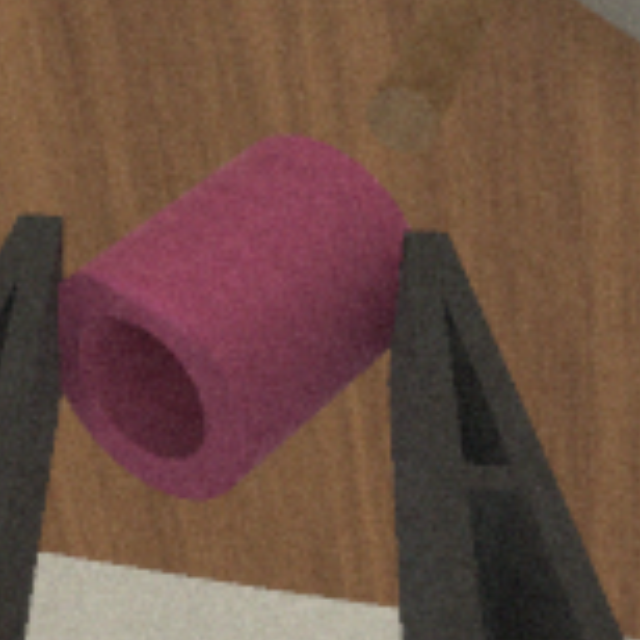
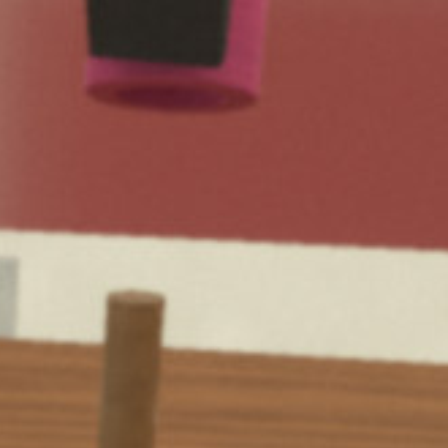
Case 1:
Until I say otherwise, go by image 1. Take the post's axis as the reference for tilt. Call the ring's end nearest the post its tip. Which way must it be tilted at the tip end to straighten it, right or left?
left
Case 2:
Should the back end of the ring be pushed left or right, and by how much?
Right, 17°
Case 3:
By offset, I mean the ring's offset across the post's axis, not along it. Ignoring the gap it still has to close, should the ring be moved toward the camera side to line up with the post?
No
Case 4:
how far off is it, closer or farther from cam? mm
closer, 2.0 mm
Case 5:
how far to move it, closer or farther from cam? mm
farther, 2.0 mm
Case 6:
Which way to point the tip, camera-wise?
Away from the camera.
